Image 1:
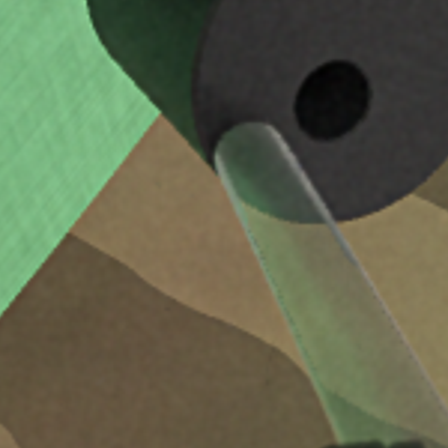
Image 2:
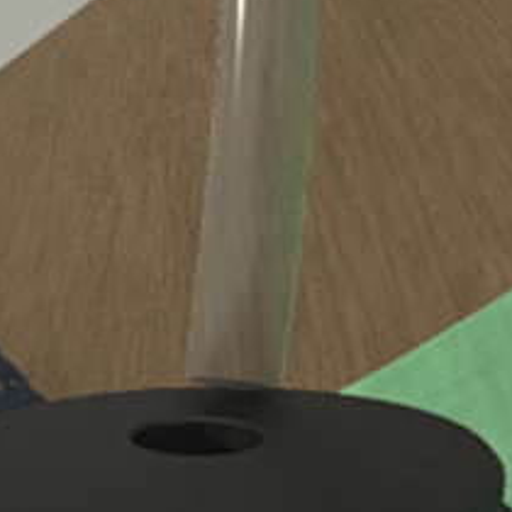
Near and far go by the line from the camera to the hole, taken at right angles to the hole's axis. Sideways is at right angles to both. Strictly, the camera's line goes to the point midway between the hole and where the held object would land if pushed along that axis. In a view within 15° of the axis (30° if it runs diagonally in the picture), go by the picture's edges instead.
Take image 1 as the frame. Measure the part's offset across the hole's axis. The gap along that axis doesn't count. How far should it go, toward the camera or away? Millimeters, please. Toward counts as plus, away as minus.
-4.7 mm
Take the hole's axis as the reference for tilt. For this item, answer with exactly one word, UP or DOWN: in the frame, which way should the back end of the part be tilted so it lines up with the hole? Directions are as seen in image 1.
UP
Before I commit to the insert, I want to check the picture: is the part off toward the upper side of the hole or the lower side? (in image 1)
It's off toward the lower side in the picture.
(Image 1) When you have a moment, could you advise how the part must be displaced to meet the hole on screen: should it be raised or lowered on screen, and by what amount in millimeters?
Raised, 10.9 mm
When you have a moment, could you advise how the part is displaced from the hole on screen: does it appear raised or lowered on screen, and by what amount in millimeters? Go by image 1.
Lowered, 10.9 mm
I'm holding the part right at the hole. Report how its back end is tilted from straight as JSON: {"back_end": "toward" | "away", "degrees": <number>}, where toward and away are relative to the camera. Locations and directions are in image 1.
{"back_end": "toward", "degrees": 8}
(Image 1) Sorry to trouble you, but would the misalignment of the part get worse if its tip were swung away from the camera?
Yes
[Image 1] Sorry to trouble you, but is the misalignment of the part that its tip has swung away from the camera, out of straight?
Yes
